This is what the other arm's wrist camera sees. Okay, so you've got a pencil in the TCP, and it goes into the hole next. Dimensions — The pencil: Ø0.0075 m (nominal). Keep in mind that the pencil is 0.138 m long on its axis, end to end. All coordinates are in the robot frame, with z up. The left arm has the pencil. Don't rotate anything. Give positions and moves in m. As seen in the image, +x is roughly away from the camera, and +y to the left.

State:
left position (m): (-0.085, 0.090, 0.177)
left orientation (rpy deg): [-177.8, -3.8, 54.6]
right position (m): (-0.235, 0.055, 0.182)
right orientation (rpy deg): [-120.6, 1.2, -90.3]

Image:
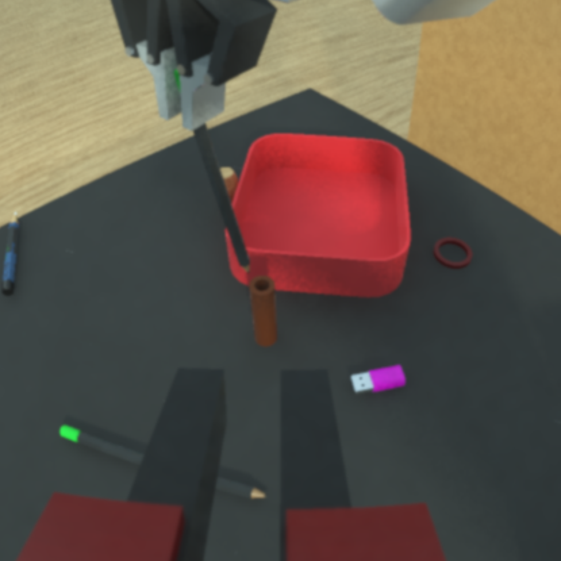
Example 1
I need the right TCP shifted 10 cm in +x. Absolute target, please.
(-0.135, 0.055, 0.182)
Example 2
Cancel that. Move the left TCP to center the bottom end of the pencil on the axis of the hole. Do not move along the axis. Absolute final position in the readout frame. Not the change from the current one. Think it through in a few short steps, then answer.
Now at (-0.085, 0.090, 0.177)
Move by (-0.007, -0.008, 0.000)
x: -0.085 - 0.007 = -0.092
y: 0.090 - 0.008 = 0.082
z: 0.177 + 0.000 = 0.177
Final answer: (-0.092, 0.082, 0.177)
